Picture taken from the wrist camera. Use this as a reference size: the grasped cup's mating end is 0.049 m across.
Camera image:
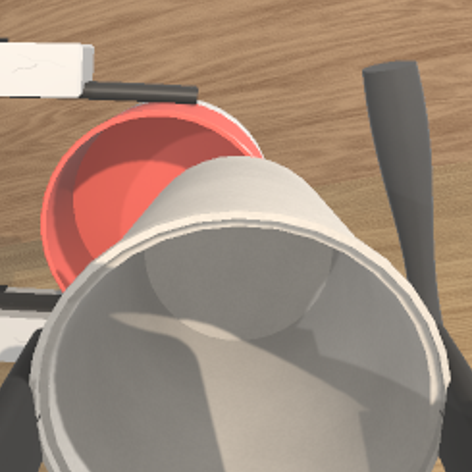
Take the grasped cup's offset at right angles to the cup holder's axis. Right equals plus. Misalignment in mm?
21 mm
